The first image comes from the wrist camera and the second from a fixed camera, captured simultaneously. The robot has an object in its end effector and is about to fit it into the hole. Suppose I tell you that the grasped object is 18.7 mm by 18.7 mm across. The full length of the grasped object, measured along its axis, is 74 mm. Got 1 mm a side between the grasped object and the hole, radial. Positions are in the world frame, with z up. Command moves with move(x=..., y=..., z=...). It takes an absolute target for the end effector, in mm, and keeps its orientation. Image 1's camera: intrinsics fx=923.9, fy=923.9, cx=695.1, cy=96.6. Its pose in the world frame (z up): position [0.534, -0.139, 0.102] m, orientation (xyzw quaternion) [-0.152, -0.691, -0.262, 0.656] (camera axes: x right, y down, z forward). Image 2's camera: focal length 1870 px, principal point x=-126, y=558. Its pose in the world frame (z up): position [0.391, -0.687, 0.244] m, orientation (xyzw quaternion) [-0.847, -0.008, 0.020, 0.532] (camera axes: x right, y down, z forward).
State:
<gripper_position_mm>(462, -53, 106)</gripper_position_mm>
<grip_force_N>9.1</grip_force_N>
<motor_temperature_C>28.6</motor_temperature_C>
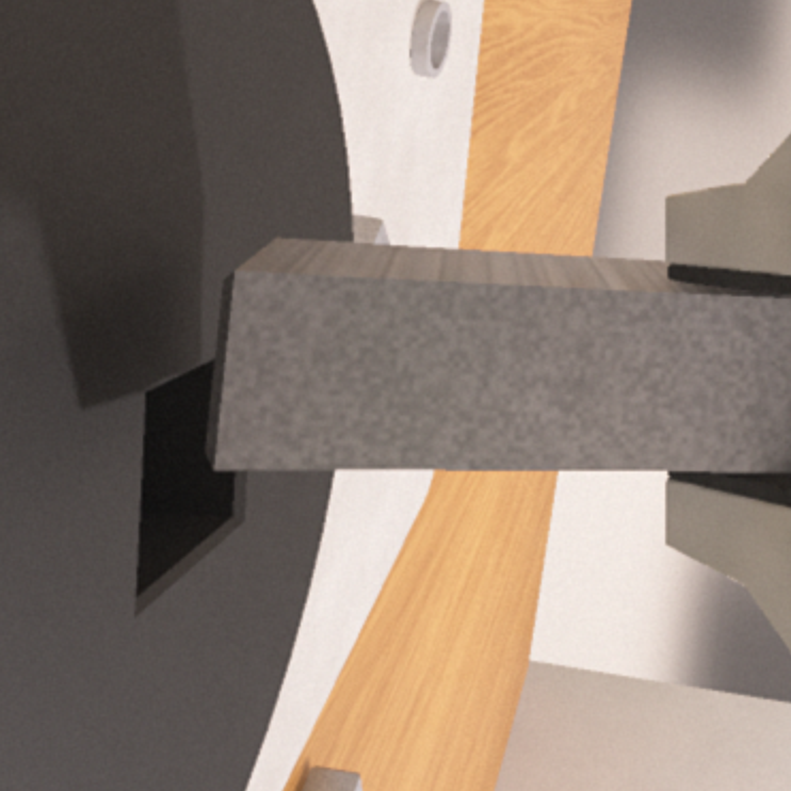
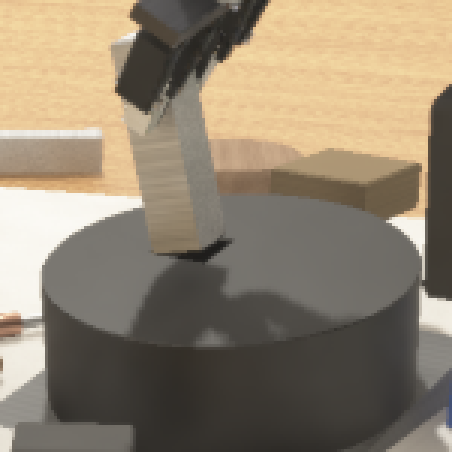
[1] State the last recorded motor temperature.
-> 28.6 C
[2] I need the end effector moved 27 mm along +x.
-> move(x=489, y=-53, z=106)
